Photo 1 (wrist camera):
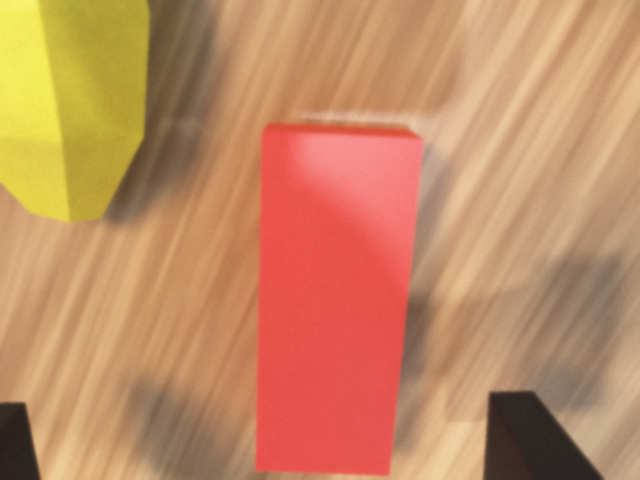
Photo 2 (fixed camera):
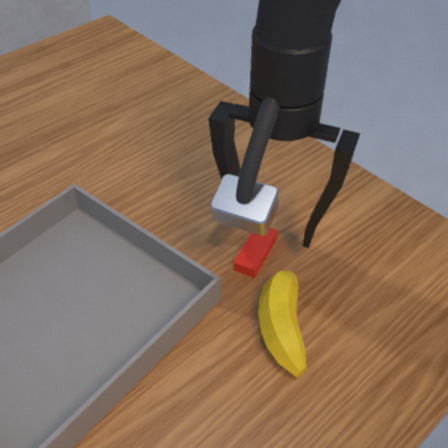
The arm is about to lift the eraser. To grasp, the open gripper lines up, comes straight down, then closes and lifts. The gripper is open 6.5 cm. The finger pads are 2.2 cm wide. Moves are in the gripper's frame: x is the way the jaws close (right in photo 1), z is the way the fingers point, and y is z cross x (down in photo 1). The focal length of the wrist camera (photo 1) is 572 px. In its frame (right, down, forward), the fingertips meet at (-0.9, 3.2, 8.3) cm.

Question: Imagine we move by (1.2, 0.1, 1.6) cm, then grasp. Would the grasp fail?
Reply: No.

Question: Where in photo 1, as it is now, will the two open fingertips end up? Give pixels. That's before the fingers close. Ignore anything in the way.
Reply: (151, 406) and (527, 398)
